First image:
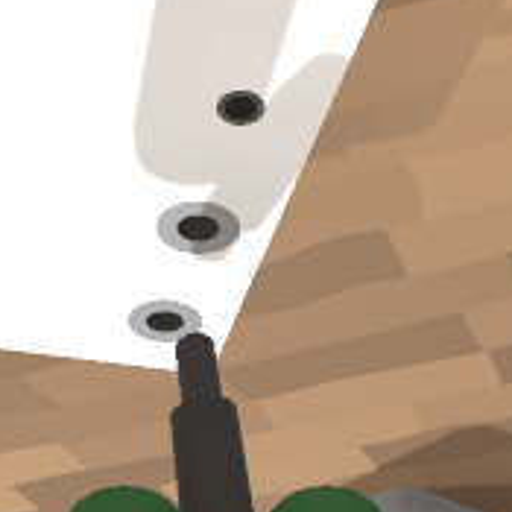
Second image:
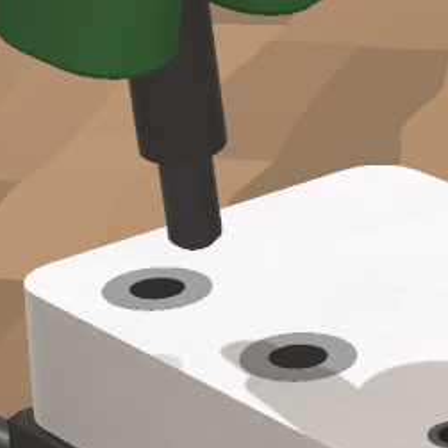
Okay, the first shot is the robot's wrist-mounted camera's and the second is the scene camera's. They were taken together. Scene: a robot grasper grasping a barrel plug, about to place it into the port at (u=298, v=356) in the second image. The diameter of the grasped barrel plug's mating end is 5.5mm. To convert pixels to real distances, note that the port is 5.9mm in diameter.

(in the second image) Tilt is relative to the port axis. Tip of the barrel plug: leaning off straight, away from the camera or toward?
Away
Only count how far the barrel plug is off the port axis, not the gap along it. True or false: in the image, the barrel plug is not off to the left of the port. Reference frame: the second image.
False
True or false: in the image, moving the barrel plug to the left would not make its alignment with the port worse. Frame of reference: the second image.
False
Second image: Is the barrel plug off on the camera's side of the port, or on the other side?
the other side
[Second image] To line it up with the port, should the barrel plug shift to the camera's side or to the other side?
the camera's side
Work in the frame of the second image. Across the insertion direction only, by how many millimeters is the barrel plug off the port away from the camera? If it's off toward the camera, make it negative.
+8.9 mm
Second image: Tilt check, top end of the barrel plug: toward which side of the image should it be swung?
Right
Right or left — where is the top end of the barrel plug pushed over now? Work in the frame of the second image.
It is pushed over to the left.
